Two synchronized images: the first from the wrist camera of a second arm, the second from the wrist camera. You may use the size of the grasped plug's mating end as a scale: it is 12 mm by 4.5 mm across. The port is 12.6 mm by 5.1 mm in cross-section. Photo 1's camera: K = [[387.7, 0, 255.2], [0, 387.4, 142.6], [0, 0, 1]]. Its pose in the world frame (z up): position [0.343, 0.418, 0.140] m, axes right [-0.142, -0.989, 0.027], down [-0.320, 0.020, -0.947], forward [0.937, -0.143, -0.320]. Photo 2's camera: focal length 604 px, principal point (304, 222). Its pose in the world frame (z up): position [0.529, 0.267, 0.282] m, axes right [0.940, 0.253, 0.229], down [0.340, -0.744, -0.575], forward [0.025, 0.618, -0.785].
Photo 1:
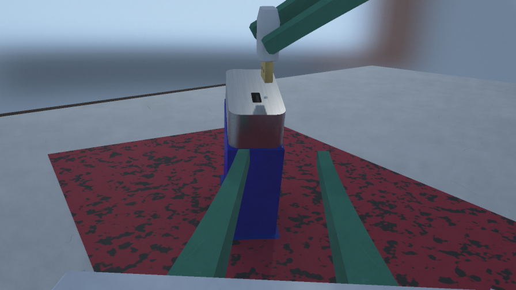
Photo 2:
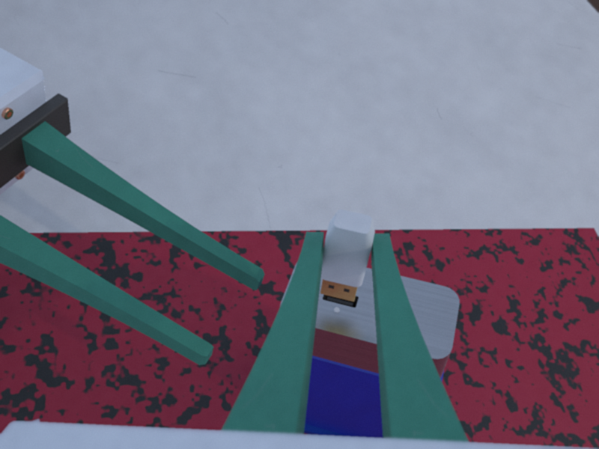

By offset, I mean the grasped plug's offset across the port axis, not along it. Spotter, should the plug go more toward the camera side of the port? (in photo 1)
Yes
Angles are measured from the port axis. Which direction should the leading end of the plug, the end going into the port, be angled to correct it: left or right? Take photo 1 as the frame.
left
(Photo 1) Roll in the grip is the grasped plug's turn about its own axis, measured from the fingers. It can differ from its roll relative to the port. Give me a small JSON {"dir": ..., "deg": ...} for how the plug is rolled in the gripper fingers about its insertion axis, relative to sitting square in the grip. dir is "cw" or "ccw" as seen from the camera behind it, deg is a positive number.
{"dir": "cw", "deg": 9}
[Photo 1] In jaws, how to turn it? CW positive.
-9°
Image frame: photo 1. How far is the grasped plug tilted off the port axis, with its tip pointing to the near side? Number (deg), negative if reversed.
+4
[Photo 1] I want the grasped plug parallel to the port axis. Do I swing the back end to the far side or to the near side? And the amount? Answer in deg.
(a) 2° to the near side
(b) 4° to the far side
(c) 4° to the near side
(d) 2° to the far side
c
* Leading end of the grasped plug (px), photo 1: (266, 79)
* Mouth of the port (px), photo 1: (256, 97)
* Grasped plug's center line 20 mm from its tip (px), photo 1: (267, 43)
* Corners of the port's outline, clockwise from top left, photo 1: (250, 92), (259, 92), (262, 102), (252, 102)
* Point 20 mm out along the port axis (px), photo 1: (258, 63)
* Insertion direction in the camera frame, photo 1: [-0.05, 0.84, 0.54]
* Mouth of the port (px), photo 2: (340, 298)
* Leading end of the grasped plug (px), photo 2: (338, 292)
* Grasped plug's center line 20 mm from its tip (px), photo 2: (345, 257)
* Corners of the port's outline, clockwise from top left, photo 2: (325, 288), (359, 296), (355, 308), (322, 299)
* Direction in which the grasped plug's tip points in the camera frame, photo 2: [-0.08, 0.65, 0.75]
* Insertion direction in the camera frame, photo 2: [0.00, 0.65, 0.76]
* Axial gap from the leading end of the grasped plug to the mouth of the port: 11.0 mm
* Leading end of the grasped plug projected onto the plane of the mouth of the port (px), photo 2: (336, 309)
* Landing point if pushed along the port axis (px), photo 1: (265, 97)
